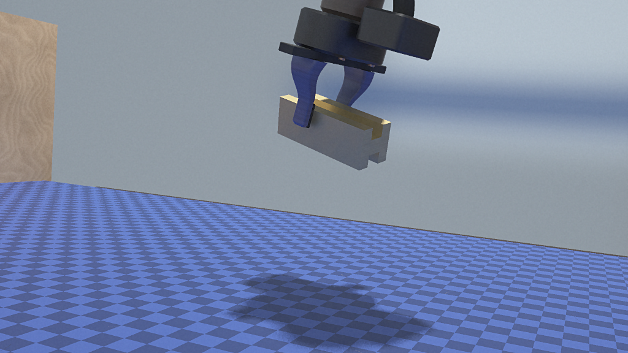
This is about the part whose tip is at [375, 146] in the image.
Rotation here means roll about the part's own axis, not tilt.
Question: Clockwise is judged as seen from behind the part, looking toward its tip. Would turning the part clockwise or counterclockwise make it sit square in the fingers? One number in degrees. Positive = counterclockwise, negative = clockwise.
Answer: +14.7

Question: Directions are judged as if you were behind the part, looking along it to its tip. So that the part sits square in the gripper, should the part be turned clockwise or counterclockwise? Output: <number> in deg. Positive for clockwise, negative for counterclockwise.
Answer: -14.7

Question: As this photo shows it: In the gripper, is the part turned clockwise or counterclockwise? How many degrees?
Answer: Counterclockwise, 14.7°

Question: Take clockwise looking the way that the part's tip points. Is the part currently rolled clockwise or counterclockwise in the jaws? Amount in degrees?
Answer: Clockwise, 14.7°
